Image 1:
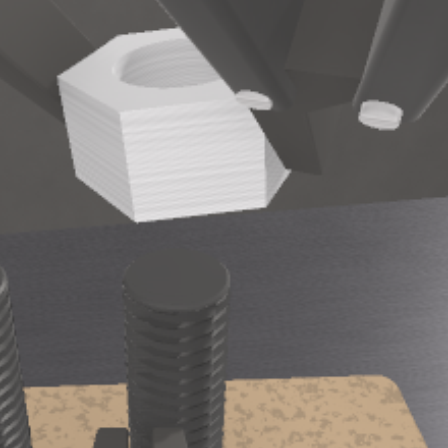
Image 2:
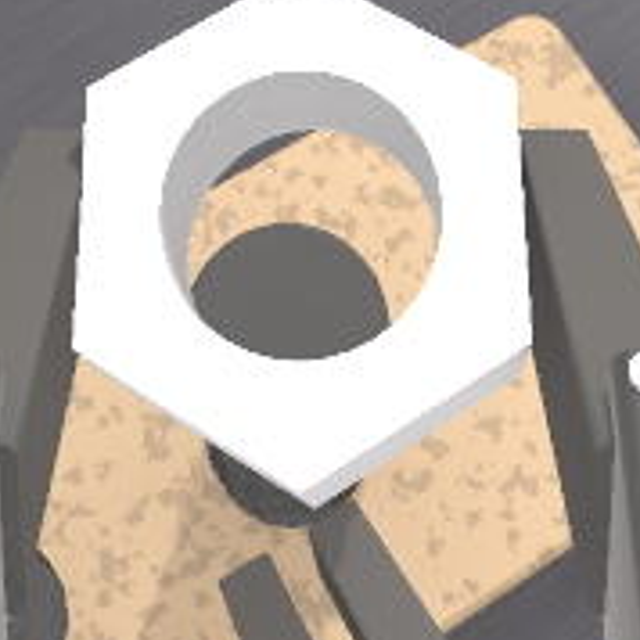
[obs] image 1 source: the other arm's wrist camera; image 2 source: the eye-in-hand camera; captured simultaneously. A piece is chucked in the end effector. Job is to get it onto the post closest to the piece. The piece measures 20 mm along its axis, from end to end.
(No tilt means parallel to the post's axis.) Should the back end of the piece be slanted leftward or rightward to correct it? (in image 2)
It should be slanted rightward.

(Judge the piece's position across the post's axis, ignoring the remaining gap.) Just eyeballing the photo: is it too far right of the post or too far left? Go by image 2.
It's too far right.

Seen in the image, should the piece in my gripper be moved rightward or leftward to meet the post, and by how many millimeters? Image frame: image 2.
Leftward, 3 mm

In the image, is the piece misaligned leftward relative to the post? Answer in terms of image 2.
No

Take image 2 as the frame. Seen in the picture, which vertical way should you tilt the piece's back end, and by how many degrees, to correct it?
Up, 5°

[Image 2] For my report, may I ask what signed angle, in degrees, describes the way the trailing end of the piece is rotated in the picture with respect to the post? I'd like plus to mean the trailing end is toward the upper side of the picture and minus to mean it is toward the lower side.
-5°

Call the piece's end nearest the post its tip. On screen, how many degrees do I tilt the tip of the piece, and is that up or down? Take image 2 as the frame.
5°, down
